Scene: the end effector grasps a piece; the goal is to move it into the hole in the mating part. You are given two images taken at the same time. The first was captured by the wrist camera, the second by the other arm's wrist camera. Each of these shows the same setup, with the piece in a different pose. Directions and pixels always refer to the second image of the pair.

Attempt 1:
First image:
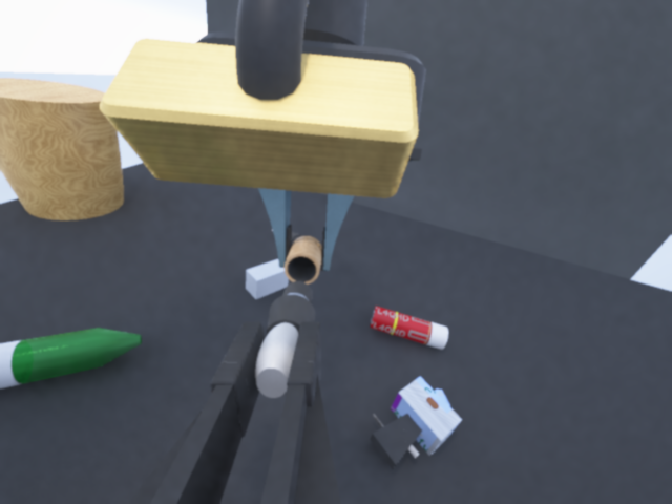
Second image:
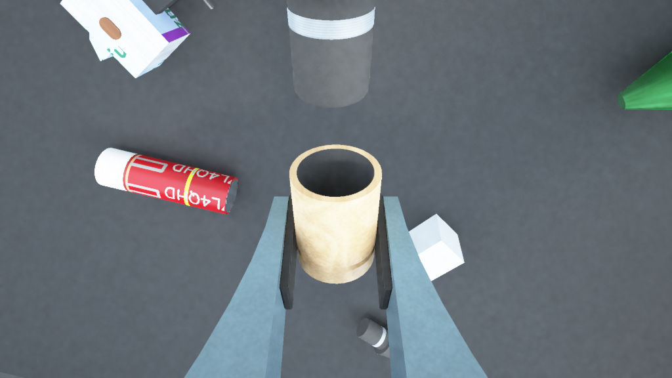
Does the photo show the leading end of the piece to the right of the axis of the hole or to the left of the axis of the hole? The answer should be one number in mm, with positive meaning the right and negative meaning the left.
-1
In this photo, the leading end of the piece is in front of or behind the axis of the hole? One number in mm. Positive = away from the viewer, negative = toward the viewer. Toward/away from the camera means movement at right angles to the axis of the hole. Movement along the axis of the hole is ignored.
5
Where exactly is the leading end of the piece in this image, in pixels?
x=331, y=88
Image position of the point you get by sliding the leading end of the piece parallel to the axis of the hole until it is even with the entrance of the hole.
x=332, y=156
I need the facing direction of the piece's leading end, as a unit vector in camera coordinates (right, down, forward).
[0.00, 0.72, 0.70]

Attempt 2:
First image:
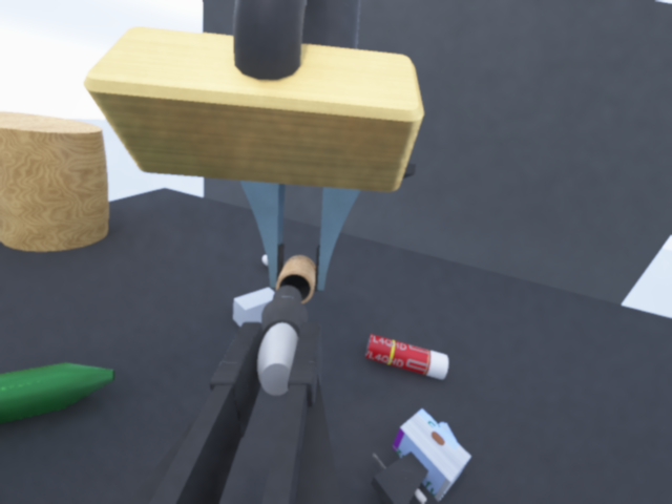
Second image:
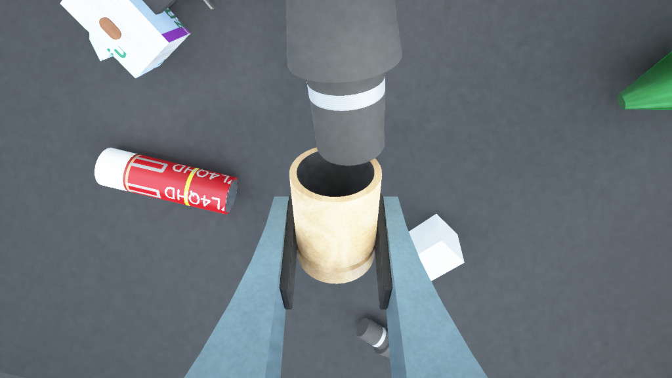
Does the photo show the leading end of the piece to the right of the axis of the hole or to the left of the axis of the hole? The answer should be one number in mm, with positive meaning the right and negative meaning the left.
3
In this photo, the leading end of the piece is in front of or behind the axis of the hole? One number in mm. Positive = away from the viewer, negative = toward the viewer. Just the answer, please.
4
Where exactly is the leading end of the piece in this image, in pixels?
x=351, y=145
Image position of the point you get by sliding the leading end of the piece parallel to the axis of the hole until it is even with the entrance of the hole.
x=350, y=159
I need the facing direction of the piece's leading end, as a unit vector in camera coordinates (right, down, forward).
[0.09, 0.75, 0.66]

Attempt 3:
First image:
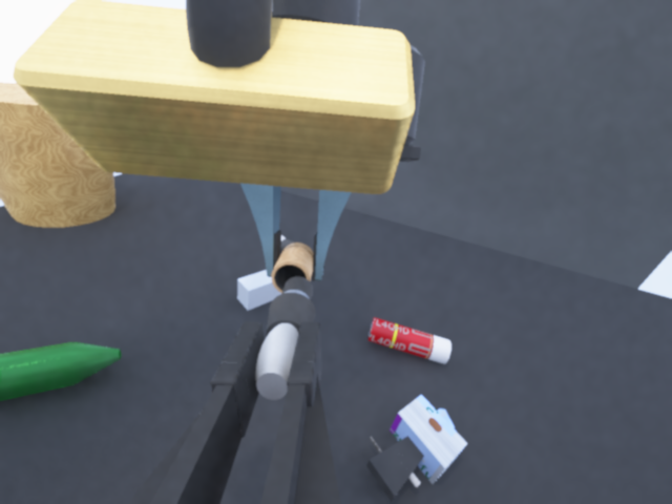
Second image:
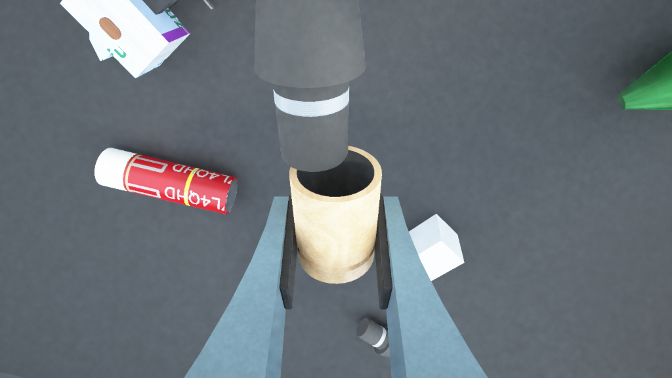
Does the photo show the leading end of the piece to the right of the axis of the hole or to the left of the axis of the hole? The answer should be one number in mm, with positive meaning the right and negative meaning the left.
-4
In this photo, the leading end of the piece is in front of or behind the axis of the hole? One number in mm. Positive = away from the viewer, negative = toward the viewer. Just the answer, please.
4
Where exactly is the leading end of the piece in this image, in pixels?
x=314, y=153
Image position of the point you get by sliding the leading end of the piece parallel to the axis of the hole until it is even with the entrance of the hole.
x=314, y=159
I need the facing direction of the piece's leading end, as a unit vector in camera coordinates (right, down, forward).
[0.00, 0.79, 0.62]

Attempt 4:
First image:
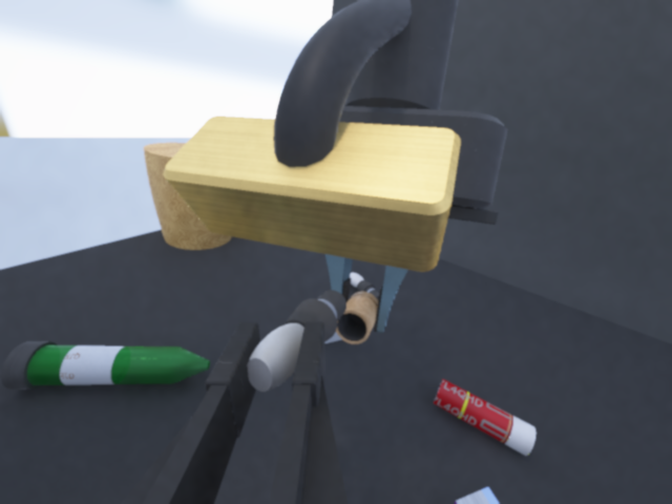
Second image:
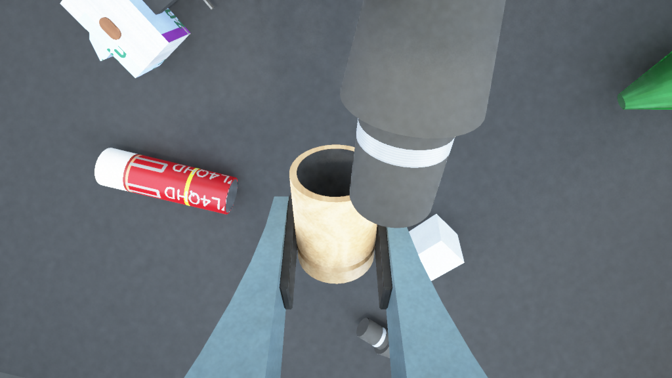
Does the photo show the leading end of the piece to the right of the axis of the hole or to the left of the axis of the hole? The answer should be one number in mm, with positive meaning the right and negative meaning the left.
10
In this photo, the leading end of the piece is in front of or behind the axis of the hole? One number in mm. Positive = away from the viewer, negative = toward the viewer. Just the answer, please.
-13
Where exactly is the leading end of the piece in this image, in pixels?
x=389, y=199
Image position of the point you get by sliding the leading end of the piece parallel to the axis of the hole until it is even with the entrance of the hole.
x=387, y=217
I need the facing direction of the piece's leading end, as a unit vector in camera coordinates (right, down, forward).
[-0.07, 0.76, 0.65]

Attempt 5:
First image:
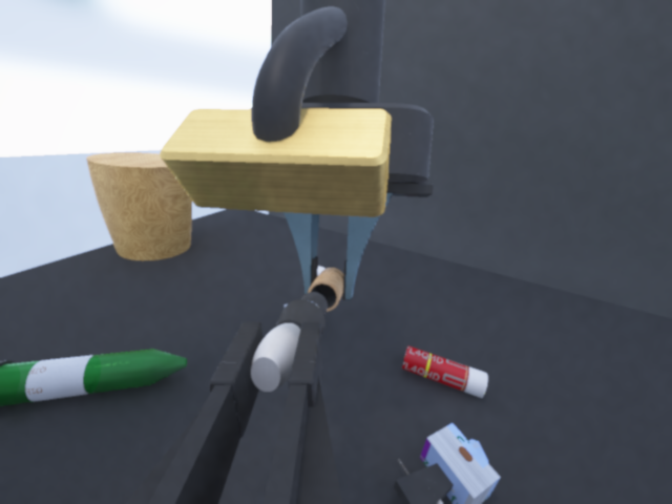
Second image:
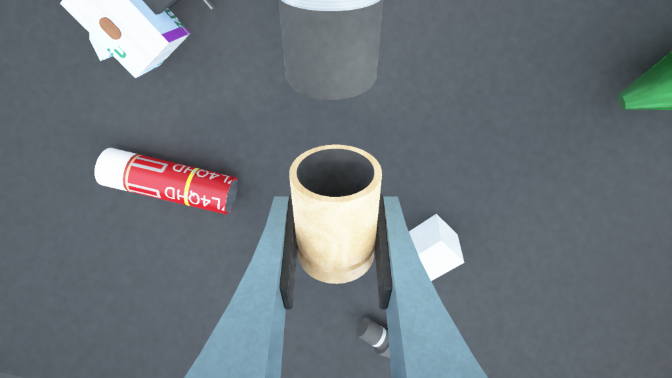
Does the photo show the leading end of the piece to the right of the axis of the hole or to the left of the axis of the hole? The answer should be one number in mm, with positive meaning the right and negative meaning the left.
-1
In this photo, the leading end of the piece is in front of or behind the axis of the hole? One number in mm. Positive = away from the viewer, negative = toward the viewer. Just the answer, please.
-5
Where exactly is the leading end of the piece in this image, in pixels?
x=331, y=77
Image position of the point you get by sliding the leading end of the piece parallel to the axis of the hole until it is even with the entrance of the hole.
x=332, y=188
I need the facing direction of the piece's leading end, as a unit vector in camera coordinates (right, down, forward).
[0.00, 0.72, 0.69]
